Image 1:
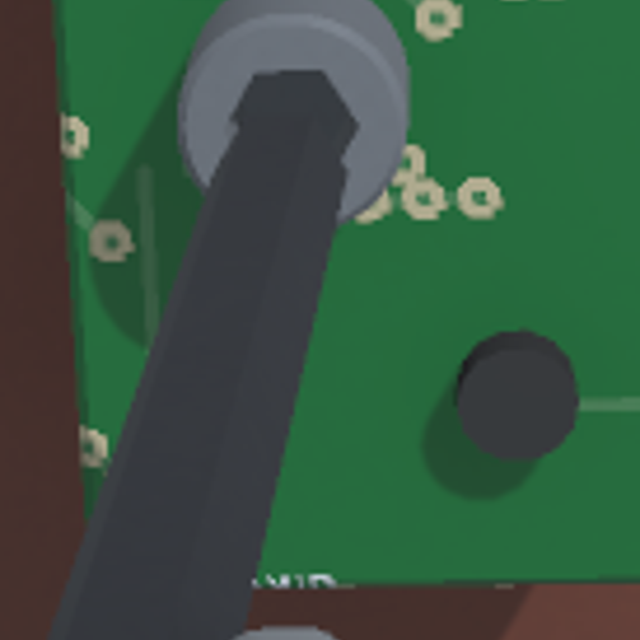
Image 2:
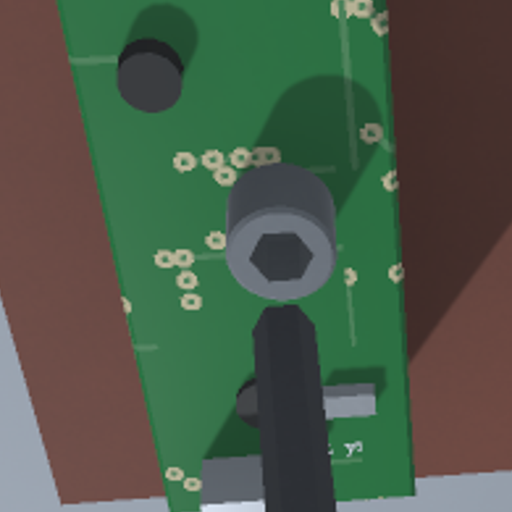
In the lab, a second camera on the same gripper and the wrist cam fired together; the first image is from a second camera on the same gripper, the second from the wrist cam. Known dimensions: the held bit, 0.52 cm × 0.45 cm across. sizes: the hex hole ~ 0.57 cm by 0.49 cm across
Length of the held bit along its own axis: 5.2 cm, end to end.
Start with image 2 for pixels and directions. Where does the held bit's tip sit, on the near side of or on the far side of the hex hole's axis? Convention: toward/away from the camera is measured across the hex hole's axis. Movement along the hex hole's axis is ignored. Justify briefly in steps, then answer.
Image 2: leading end at (283,325), hex hole at (281,257)
Image 1: leading end at (281,168), hex hole at (291,128)
Let g be the gap along the axis, d the offset away from image 2's camera, and s the offset to the right in image 2
s ≈ 0.0 mm
In image 2 it looks 5.6 mm out along the axis: 0.57 g + 0.82 d = 5.6
In image 1 it looks 1.6 mm out along the axis: 0.28 g - 0.96 d + 0.1 s = 1.6
Solving: g = 8.6 mm, d = 0.8 mm
Answer: Far side
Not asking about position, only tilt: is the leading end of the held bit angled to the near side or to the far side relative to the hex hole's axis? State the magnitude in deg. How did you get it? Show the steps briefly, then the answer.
If it were straight, the held bit would be seen about 37° from end-on
It's seen about 35° from end-on
Its rear end leans 37 - 35 = 2° to the near side, so its leading end points to the far side
Answer: Far side, 2 deg
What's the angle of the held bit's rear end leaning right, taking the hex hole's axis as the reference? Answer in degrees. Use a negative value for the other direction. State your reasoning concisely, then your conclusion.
Leading end at (283,325)
20 mm back along its center line: (298,482)
If it were straight, that would be at (286,487)
The difference has a component of 11.5 px right
At about 13.4 px/mm, that's 11.5 / 13.4 = 0.9 mm
Its rear end leans asin(0.9 / 20) = 3° that way, so its leading end points left
Answer: +3
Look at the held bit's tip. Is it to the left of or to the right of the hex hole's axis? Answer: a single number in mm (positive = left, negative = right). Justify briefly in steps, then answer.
Leading end at (283,325), hex hole at (281,257)
Gap along the axis ≈ 8.7 mm
Pushed straight in, it lands at (282,265)
Its miss has a component of 0.5 px right
Scale that way ≈ 11.54 px/mm
Offset = 0.5 / 11.54 = 0.0 mm
Answer: 0.0
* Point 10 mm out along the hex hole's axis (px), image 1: (280,199)
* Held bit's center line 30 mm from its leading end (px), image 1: (191,478)
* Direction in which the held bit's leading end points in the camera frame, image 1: [0.11, -0.33, 0.94]
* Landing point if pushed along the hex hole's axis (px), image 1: (291,108)
